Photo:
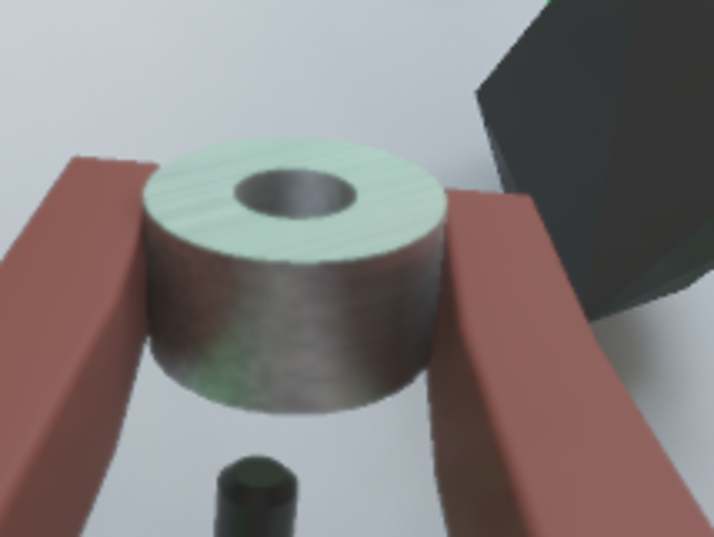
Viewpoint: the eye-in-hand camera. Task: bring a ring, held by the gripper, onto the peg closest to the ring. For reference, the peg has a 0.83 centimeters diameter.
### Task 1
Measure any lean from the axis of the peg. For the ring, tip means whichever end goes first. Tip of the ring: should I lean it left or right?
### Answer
Left.
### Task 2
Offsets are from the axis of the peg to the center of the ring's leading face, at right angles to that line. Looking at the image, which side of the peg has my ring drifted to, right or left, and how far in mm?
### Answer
Right, 2.0 mm
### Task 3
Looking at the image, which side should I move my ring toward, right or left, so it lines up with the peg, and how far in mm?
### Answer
Left, 2.0 mm
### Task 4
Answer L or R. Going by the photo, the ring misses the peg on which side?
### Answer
R
